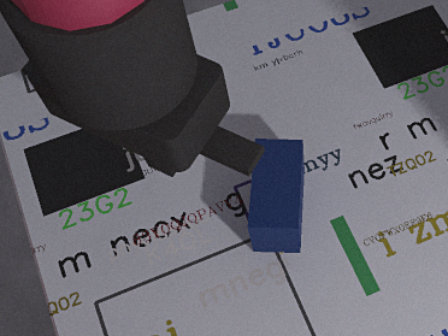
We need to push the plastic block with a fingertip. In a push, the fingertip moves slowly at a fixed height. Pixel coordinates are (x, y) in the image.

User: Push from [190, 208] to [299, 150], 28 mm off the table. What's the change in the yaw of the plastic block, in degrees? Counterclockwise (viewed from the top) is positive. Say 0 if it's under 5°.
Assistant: -45
